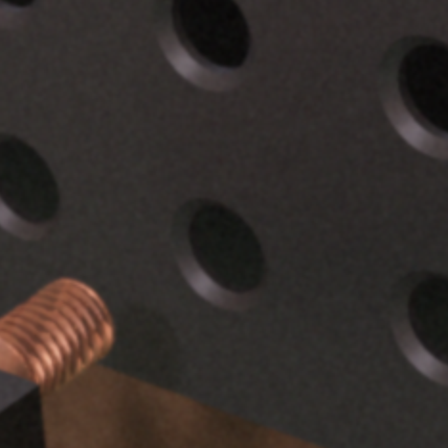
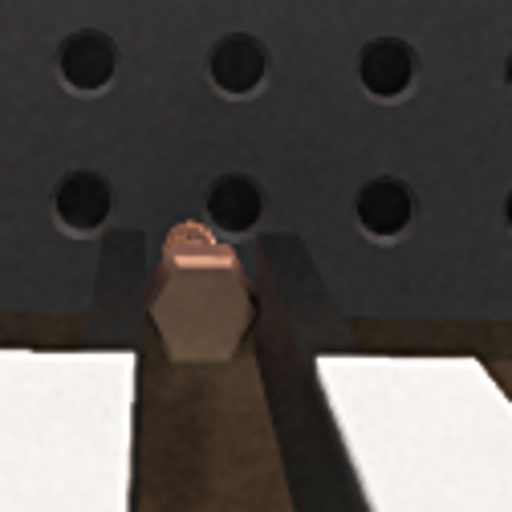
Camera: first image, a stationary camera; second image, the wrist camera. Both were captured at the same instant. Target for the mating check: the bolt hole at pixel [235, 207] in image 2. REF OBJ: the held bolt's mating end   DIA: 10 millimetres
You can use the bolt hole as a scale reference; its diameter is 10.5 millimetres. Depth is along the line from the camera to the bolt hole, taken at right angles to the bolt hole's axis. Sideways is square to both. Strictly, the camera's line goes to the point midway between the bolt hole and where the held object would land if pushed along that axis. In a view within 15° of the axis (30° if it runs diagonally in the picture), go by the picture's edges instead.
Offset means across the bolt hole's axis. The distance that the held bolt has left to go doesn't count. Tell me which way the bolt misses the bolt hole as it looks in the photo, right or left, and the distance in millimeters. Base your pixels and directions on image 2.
Left, 9 millimeters
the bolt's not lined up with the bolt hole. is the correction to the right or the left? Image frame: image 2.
to the right
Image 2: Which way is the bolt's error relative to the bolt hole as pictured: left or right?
Left
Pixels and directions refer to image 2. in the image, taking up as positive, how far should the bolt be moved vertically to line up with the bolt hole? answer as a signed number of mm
+4 mm
